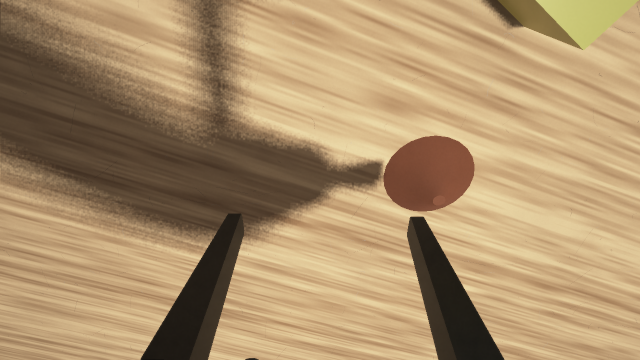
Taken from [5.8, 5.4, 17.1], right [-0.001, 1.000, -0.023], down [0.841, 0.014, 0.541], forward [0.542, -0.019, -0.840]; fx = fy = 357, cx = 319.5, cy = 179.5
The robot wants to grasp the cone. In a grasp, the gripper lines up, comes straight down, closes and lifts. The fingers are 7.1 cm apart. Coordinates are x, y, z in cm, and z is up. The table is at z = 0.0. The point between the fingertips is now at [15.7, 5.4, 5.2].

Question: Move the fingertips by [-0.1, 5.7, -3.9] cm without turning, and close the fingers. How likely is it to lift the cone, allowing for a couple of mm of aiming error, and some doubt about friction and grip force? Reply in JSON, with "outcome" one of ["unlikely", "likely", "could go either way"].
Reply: {"outcome": "unlikely"}
